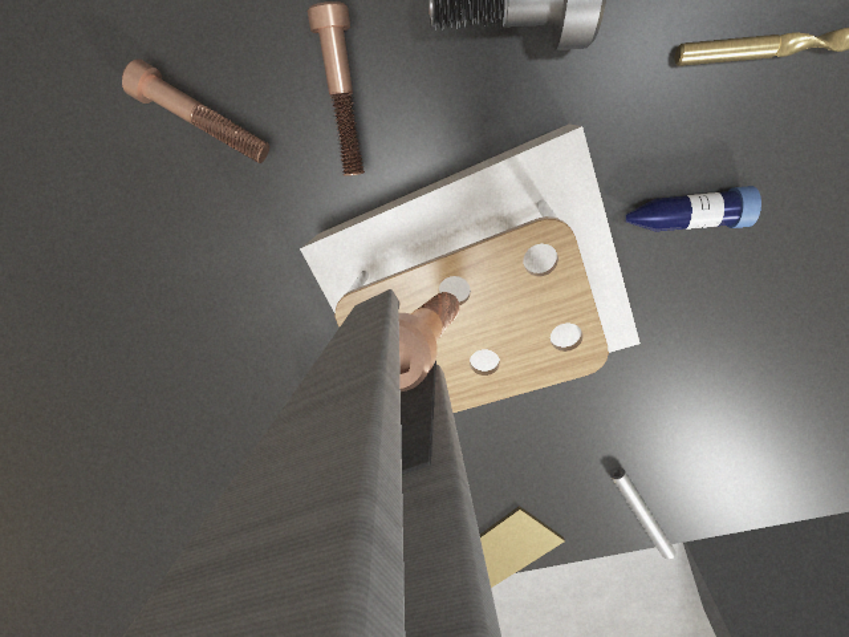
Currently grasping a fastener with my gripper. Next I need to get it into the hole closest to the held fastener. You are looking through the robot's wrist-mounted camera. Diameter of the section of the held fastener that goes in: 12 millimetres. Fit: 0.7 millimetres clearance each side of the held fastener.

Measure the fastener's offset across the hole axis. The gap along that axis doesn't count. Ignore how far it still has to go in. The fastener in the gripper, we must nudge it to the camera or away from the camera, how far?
To the camera, 2 mm.
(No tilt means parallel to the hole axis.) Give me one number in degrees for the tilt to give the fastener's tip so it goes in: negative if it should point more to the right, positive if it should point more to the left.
+8°
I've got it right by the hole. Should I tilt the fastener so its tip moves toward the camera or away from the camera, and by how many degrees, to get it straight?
Tip toward the camera, 13°
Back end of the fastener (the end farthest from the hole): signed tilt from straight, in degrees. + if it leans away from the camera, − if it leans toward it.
-13°
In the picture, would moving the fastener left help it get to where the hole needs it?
No
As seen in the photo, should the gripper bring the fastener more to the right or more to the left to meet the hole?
It should bring it more to the right.
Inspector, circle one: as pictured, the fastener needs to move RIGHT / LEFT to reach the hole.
Right
